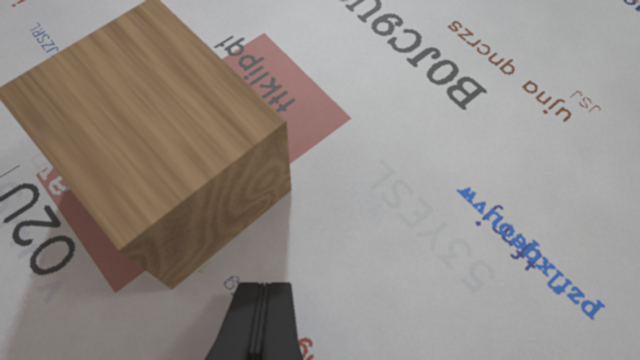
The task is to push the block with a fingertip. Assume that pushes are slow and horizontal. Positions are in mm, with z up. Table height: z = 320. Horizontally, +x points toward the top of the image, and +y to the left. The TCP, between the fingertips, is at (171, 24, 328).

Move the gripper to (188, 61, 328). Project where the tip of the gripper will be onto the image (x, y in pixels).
(124, 228)

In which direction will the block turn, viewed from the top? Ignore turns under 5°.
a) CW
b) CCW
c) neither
a

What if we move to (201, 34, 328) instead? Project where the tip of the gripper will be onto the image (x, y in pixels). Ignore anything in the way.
(235, 184)

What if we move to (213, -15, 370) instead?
(458, 44)
